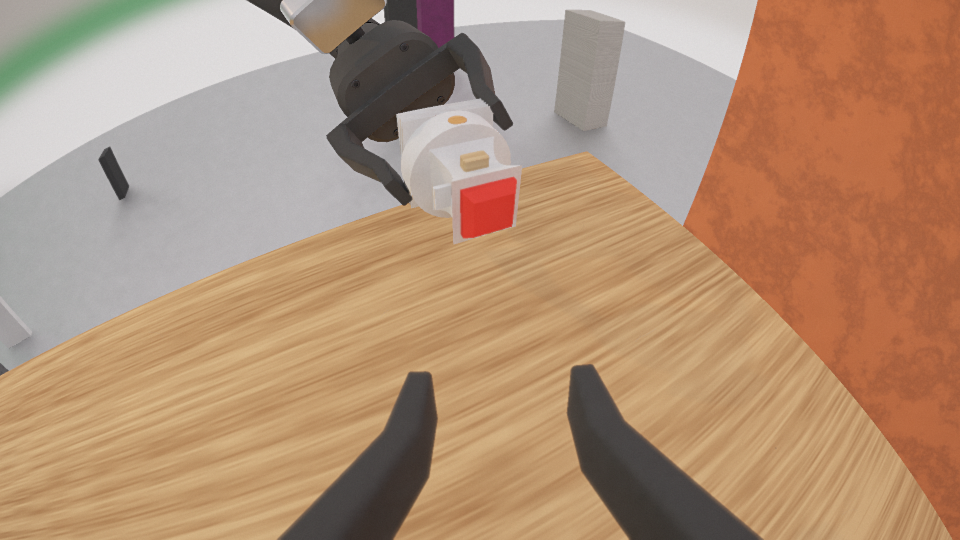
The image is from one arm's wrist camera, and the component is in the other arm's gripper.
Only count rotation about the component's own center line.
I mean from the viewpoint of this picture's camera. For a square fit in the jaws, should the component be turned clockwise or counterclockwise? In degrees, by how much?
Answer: counterclockwise, 29 deg

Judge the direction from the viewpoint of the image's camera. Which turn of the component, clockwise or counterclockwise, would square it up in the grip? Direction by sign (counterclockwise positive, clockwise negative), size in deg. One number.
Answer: 29

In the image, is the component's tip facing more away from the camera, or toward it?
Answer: toward

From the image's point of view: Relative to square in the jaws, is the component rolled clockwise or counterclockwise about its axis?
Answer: clockwise

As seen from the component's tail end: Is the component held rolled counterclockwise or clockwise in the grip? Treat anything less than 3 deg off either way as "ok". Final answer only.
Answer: counterclockwise
